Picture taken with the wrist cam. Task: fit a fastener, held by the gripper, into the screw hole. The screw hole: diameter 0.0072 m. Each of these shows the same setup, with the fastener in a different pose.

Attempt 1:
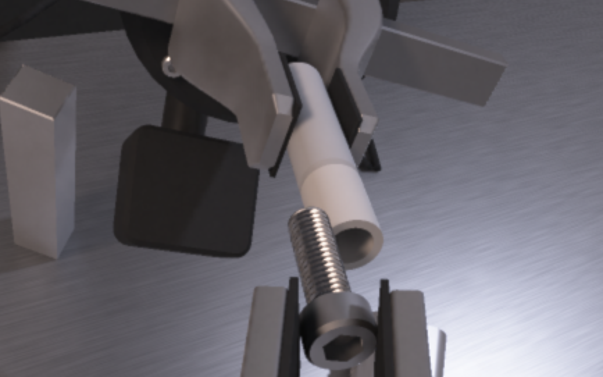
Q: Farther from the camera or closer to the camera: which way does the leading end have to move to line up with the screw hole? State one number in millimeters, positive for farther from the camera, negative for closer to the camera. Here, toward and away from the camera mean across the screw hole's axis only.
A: 9.6
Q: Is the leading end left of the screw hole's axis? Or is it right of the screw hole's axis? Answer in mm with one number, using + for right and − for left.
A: -4.9
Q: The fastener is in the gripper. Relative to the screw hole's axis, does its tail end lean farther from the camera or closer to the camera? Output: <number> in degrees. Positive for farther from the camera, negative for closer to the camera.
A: -0.3

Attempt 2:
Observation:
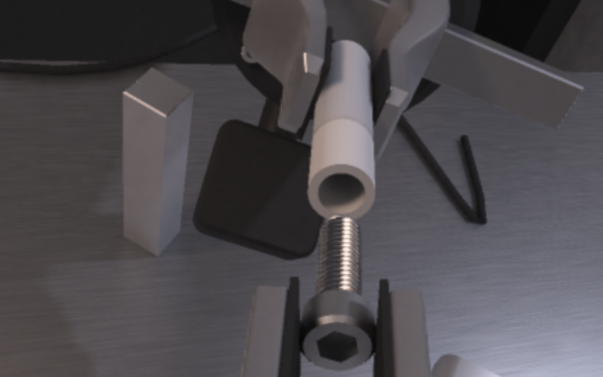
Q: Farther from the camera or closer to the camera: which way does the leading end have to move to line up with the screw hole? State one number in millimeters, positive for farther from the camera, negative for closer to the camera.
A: 0.0
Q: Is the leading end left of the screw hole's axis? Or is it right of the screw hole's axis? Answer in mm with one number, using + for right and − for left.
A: 0.0
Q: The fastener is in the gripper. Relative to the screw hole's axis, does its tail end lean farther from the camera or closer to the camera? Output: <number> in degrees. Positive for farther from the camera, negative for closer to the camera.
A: 0.0

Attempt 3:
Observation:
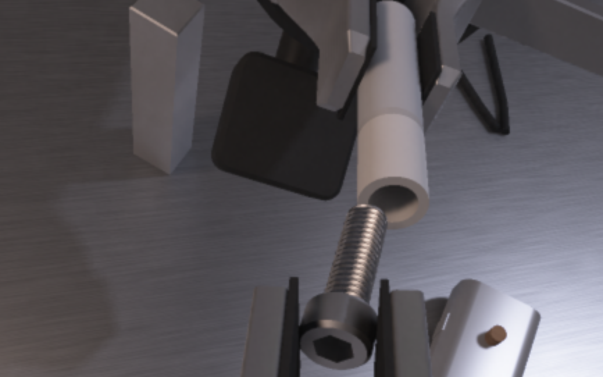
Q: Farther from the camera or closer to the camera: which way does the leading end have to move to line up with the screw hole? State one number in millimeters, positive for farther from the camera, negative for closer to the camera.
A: 0.2
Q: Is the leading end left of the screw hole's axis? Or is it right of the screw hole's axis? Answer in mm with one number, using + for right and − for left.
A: -3.7
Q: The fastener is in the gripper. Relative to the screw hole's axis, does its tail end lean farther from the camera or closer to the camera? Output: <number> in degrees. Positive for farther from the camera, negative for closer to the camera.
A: -2.9

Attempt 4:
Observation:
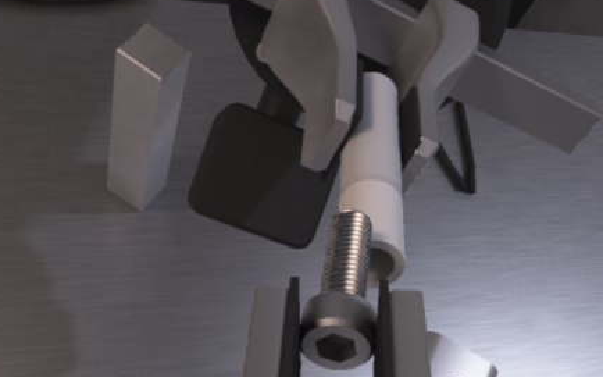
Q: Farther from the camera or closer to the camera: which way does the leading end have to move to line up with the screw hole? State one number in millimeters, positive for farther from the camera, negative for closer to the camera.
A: 8.4
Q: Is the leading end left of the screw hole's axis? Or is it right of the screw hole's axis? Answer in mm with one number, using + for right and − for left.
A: -2.9
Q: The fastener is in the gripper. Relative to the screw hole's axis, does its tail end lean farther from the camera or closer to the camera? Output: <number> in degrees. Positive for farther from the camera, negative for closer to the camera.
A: -2.6

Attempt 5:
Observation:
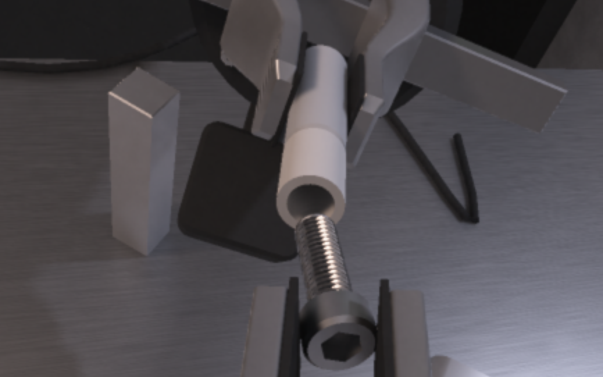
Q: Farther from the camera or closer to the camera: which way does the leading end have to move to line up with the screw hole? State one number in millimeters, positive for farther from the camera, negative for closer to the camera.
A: 0.9
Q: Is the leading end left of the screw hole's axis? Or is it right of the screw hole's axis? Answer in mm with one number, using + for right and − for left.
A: 0.9

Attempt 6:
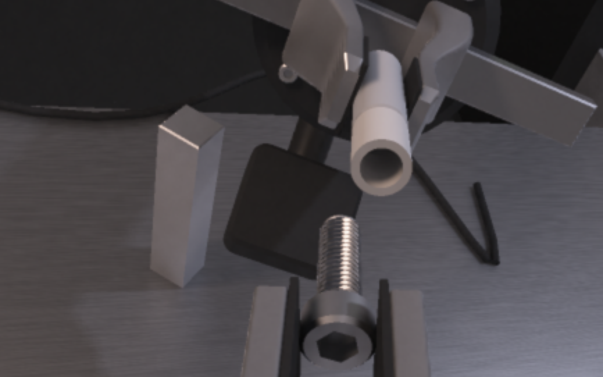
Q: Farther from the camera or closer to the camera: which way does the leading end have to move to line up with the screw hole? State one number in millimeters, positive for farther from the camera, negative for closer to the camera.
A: 0.6
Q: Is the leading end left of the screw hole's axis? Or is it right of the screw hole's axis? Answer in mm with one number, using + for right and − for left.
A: -6.1
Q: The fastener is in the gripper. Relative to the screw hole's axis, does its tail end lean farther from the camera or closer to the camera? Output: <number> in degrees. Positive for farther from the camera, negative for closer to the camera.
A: 5.4

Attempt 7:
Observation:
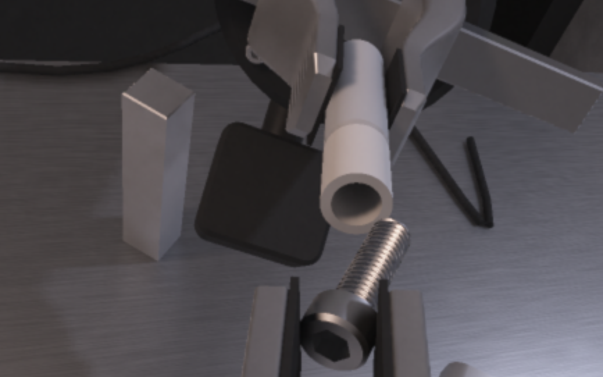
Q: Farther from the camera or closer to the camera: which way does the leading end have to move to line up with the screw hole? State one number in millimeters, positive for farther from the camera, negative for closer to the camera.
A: -3.2
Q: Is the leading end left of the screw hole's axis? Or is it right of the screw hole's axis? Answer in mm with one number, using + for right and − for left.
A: 4.8

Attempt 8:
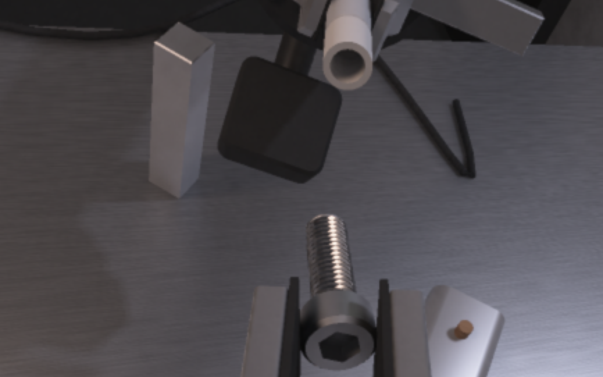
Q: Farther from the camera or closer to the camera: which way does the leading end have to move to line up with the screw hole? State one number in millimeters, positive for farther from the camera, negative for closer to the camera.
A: 2.6
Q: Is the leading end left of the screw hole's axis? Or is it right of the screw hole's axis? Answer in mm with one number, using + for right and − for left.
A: -2.7
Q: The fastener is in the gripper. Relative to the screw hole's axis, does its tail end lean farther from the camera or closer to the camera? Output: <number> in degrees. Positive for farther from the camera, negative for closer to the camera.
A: 0.7
